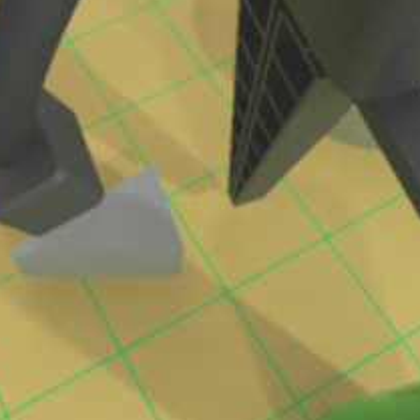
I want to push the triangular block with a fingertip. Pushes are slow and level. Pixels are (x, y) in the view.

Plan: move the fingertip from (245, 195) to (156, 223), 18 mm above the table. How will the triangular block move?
It slides along with almost no turn.
